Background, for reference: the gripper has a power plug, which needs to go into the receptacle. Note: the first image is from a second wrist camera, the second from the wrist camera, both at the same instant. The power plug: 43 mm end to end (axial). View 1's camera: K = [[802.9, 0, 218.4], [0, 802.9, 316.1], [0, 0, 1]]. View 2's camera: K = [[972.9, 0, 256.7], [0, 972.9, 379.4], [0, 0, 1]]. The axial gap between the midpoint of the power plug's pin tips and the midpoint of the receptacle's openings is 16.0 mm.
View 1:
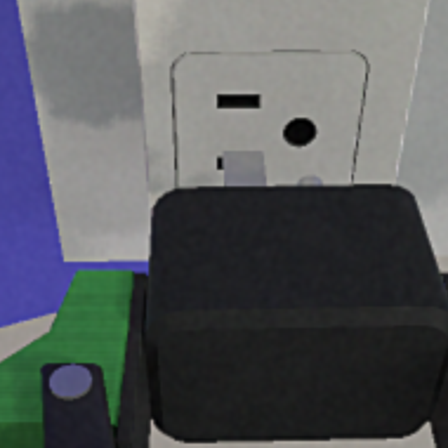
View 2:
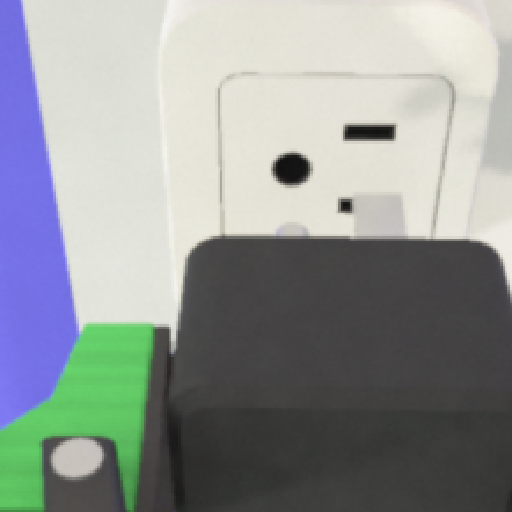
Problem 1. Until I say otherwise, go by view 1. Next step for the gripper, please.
It's lined up and straight, so slide it straight in.
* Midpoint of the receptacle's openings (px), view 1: (266, 132)
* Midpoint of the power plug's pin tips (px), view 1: (273, 186)
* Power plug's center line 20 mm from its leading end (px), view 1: (283, 267)
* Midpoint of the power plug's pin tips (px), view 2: (335, 234)
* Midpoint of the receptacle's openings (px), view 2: (331, 170)
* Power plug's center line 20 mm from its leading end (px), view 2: (340, 333)
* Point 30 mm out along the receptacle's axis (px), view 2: (338, 301)
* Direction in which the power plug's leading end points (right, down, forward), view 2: [0.03, -0.71, 0.71]
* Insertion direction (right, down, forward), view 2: [0.02, -0.71, 0.71]
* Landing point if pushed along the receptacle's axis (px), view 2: (331, 170)
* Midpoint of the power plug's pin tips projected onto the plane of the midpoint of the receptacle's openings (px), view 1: (266, 133)
